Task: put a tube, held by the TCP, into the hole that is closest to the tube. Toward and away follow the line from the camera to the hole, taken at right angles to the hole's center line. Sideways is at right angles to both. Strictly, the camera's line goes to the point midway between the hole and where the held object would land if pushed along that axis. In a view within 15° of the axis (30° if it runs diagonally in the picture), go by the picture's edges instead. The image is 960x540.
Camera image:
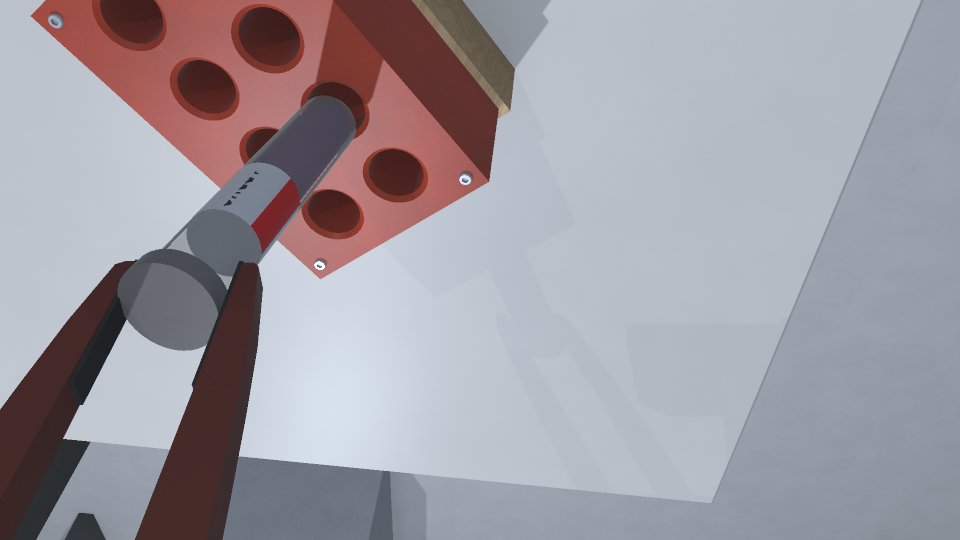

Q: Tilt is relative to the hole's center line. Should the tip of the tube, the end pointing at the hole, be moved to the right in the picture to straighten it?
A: No
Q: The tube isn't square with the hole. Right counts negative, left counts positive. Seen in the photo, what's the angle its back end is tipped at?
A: 7.9°
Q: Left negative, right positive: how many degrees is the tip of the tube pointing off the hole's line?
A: 7.9°
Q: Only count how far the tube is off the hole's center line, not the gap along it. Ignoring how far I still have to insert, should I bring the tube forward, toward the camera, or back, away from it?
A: I should bring it back.
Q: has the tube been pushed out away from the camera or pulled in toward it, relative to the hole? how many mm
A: pulled in toward the camera, 2 mm
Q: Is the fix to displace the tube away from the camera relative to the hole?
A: Yes
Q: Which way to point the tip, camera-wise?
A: Toward the camera.
